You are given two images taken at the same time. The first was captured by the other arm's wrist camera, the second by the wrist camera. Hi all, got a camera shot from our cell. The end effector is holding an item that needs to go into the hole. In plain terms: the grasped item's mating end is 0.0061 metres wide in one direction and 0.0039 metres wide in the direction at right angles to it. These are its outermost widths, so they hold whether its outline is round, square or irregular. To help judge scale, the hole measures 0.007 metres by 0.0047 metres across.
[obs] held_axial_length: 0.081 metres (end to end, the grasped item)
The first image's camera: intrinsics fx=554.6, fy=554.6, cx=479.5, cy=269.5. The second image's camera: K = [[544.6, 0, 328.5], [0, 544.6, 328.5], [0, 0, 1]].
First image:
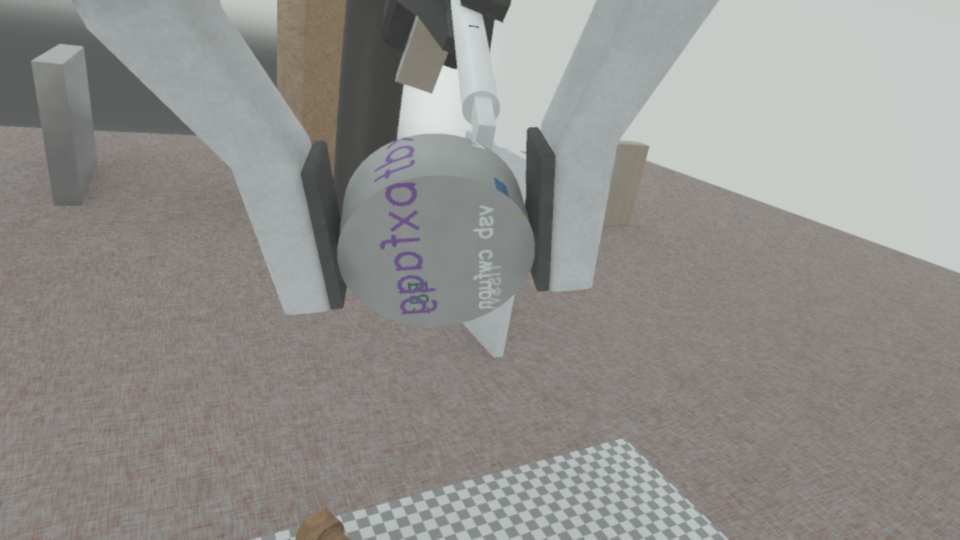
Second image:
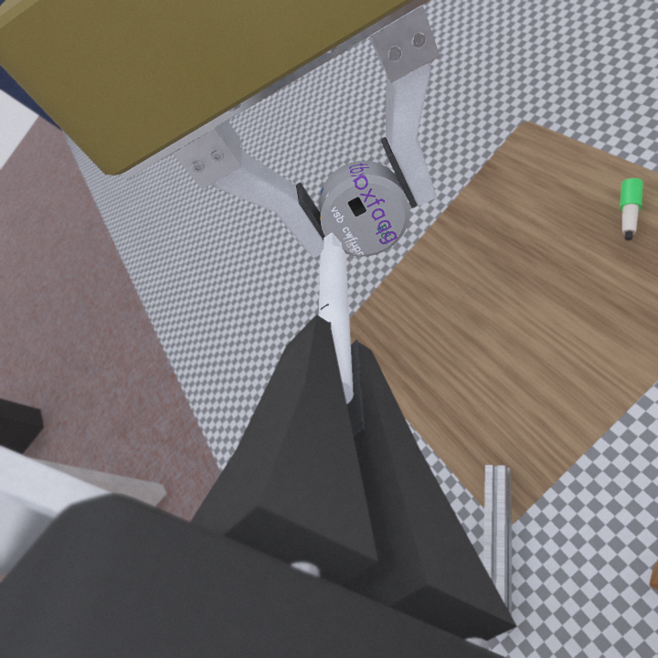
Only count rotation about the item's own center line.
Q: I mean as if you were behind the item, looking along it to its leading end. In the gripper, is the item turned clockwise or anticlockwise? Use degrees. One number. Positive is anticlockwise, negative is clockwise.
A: -13
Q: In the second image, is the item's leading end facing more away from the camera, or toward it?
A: away
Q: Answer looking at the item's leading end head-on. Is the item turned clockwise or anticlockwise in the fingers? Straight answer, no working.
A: anticlockwise
